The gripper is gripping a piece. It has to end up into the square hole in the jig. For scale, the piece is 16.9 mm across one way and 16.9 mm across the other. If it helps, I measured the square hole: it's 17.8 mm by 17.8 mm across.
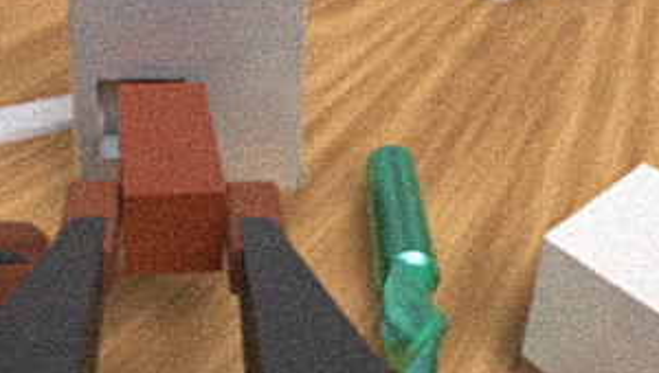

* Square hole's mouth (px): (141, 118)
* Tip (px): (160, 120)
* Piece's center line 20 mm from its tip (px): (167, 174)
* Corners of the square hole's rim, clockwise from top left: (96, 79), (184, 78), (184, 157), (99, 157)
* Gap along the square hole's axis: 4 mm
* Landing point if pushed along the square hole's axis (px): (161, 111)
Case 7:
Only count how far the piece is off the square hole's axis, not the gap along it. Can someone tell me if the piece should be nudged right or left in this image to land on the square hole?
It should be nudged left.
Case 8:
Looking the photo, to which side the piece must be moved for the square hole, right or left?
Left
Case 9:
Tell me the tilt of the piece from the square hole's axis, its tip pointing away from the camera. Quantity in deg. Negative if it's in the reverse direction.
-6
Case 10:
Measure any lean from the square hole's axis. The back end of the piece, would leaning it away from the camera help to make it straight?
No
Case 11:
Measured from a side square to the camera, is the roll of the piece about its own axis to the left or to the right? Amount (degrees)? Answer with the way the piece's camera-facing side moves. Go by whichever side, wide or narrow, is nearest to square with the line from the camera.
Right, 6°
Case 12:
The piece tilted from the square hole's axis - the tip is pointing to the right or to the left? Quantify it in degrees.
Left, 5°
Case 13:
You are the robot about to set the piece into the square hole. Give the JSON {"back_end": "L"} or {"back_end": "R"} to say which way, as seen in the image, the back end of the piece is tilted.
{"back_end": "R"}
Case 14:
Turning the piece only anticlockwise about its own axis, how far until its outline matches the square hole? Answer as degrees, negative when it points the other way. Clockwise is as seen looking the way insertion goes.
1
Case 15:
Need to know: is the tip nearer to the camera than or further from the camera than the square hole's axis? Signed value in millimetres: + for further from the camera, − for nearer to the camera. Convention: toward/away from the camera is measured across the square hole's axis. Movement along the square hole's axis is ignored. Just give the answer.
-2
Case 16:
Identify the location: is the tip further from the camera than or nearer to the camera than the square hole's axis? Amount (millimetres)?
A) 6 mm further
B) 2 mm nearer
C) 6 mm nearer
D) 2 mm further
B
